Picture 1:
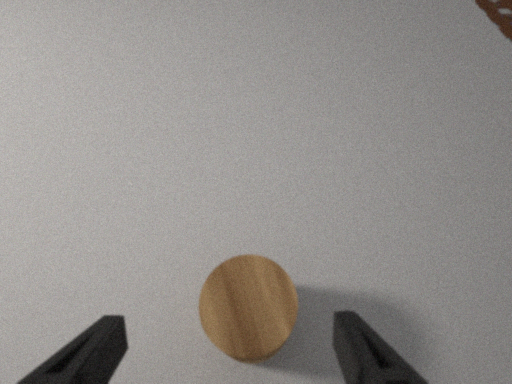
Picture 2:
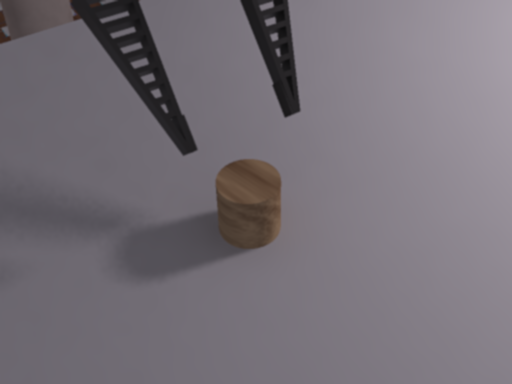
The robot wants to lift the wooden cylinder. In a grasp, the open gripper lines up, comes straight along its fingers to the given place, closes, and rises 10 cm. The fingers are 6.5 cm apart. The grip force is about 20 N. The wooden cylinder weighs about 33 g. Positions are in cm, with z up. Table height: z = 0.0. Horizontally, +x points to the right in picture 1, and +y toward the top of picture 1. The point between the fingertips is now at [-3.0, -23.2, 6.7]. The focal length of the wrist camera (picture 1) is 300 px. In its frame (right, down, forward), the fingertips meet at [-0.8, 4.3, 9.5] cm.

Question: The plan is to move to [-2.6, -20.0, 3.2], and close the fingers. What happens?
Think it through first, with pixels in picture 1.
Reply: Open fingertips: [179, 267] and [316, 264]
Their height above the table: 3.2 cm
Way in: clear.
The fingers overlap it by 1.9 cm from their tips.
Width at the pads: 4.0 cm
Once gripped, the pads press on it head-on.
Weight: about 33 g
Center of mass: [249, 311]
The pads can hold that.
Answer: It's held firmly, and lifts cleanly.

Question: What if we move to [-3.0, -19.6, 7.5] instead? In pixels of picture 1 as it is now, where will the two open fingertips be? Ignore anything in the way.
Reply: [142, 218] and [322, 214]

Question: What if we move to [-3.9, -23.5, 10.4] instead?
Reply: [11, 321] and [325, 316]

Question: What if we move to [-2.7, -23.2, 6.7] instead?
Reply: [134, 331] and [340, 328]

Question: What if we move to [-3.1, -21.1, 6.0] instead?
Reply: [143, 273] and [316, 269]

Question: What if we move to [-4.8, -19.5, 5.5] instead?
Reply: [115, 238] and [270, 235]
